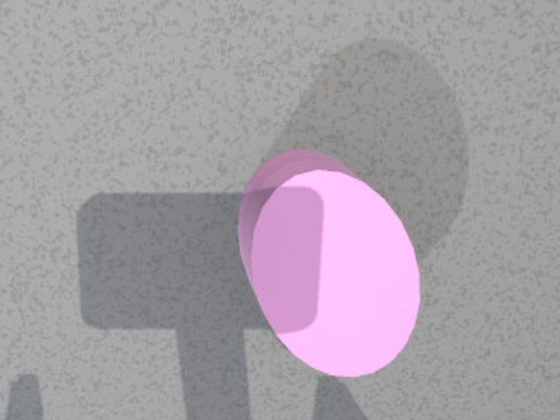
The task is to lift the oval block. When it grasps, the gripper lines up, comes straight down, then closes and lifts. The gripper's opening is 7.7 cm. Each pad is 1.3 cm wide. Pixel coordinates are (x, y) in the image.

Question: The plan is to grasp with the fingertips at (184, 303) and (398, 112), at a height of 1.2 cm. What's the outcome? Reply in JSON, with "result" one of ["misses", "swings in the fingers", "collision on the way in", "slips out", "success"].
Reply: {"result": "success"}
